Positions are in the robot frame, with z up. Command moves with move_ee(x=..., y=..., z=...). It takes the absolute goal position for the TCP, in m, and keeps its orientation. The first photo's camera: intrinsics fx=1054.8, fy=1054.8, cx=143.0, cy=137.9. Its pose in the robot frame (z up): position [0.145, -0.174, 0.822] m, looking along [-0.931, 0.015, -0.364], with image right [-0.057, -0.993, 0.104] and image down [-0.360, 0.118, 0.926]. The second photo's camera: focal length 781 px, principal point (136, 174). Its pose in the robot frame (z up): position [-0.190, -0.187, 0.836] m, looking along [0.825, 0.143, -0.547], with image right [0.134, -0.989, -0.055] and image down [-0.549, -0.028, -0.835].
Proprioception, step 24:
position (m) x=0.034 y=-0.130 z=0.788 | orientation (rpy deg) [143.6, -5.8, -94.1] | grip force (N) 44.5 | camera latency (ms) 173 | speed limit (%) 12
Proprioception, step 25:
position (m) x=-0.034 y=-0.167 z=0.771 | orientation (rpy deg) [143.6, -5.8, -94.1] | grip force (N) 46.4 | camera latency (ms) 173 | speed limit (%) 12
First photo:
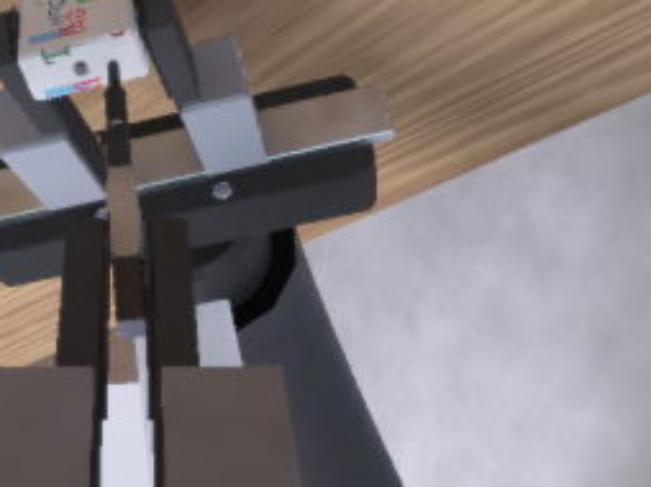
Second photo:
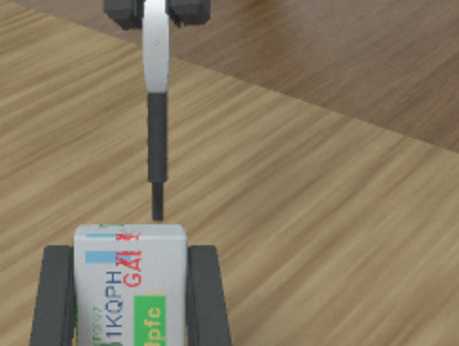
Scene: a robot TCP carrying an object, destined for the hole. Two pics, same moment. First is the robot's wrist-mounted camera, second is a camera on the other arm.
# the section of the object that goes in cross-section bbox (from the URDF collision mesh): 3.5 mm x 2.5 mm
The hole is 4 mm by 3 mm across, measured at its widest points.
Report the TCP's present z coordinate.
0.771
